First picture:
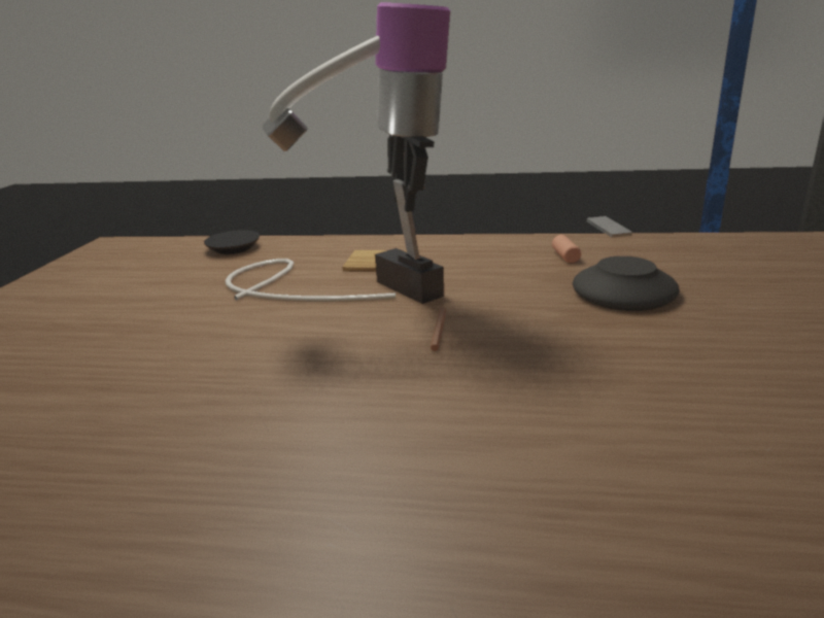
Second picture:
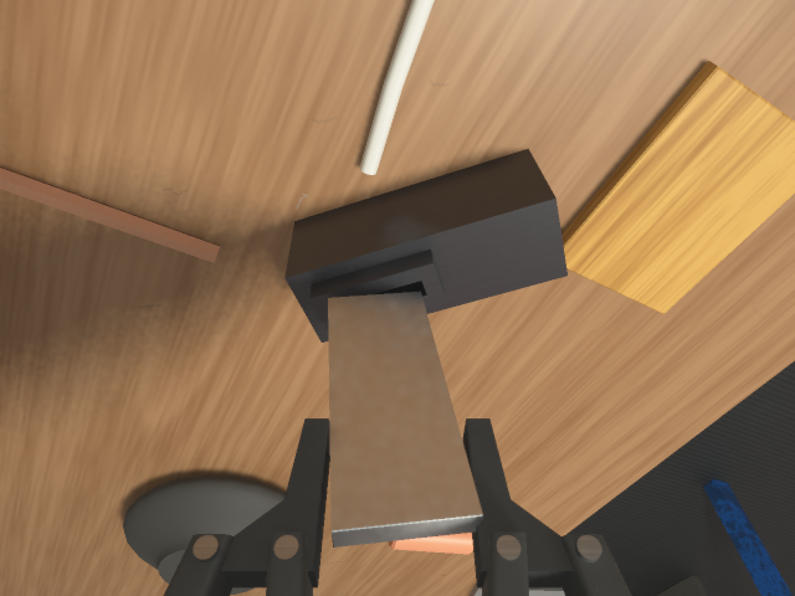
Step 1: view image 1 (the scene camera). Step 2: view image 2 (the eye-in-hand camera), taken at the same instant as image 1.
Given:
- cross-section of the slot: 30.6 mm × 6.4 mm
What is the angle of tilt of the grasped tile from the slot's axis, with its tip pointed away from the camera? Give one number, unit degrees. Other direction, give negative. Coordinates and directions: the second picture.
6
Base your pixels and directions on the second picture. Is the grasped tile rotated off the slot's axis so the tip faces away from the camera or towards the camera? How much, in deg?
Away, 6 degrees
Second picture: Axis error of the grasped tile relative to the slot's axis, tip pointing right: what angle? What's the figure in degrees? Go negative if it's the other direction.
-3
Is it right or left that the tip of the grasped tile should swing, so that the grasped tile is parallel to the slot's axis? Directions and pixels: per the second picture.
Right
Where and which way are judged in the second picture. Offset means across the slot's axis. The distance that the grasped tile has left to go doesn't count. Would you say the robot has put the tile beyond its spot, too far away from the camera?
No
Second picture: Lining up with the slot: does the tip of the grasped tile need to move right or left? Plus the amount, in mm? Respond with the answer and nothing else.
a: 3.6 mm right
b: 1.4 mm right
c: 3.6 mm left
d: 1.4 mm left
b
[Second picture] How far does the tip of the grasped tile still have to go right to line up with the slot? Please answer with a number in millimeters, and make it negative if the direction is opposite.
1.4
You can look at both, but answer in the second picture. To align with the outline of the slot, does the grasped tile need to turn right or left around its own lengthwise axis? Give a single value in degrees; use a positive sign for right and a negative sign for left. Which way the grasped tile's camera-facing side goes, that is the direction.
-17
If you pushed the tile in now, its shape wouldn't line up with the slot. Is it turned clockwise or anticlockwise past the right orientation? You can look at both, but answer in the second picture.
It's turned clockwise past it.
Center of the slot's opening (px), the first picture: (415, 257)
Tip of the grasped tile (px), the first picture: (413, 255)
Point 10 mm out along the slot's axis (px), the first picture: (414, 248)
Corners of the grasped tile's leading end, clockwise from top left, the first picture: (406, 253), (411, 251), (420, 258), (415, 259)
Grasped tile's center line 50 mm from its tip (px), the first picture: (405, 211)
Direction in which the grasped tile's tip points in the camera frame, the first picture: [0.17, 0.91, 0.39]
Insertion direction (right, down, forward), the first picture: [0.05, 0.91, 0.41]
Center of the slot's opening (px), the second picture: (379, 301)
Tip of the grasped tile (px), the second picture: (374, 301)
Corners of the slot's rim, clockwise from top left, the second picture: (331, 306), (421, 281), (426, 295), (338, 320)
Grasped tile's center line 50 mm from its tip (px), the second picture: (390, 412)
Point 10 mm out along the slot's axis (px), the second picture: (380, 321)
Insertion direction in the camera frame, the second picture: [-0.05, -0.63, 0.77]
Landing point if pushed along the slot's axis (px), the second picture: (374, 295)
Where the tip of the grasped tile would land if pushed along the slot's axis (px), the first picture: (413, 258)
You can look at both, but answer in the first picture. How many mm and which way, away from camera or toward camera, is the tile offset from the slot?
2.1 mm toward the camera.
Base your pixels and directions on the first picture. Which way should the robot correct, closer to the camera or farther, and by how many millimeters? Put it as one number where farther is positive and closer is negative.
+2.1 mm
